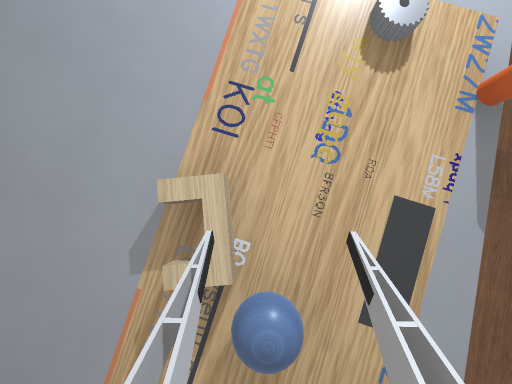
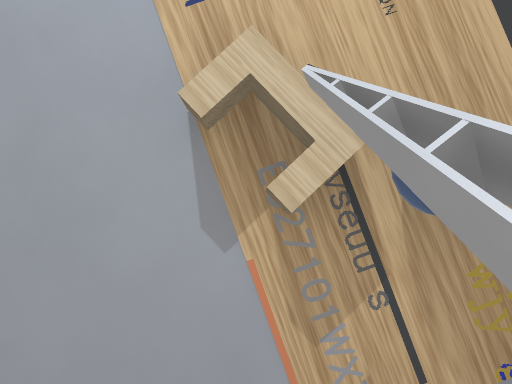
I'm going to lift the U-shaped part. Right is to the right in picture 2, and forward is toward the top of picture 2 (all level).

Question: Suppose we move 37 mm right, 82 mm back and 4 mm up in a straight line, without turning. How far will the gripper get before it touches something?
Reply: All the way
